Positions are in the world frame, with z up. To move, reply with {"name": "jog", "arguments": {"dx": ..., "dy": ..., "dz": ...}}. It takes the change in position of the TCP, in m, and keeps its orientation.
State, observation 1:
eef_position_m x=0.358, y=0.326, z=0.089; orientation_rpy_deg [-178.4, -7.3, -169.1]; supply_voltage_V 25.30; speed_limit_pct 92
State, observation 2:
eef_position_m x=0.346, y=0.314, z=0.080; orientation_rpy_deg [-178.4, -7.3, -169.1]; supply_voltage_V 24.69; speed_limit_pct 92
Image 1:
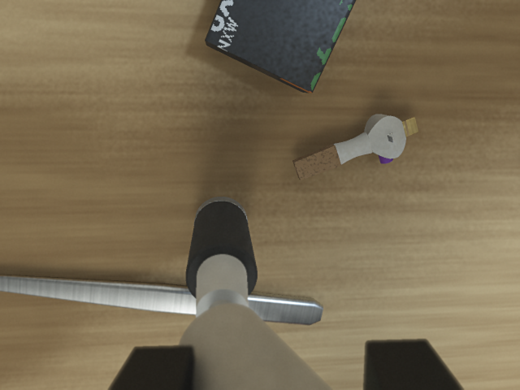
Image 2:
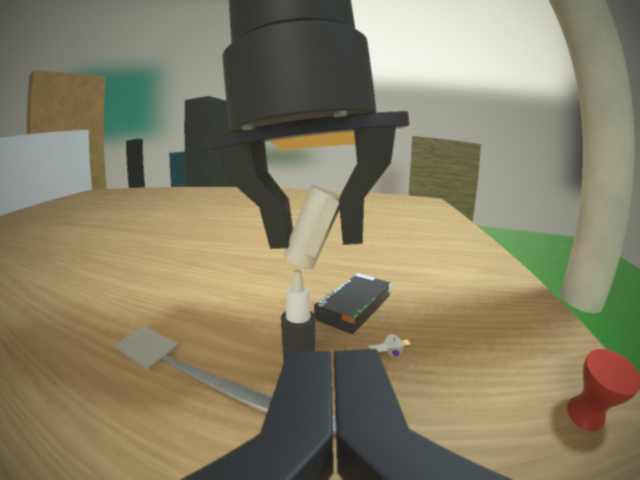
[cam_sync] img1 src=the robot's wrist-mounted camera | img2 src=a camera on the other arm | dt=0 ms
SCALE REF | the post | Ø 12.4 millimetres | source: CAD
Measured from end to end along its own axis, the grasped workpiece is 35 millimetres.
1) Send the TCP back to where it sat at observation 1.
{"name": "jog", "arguments": {"dx": 0.012, "dy": 0.012, "dz": 0.009}}
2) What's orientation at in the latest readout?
[-178.4, -7.3, -169.1]
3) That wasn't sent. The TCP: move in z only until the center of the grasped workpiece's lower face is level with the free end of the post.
{"name": "jog", "arguments": {"dx": 0.000, "dy": 0.000, "dz": -0.004}}
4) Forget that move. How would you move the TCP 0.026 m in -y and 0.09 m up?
{"name": "jog", "arguments": {"dx": 0.000, "dy": -0.026, "dz": 0.090}}
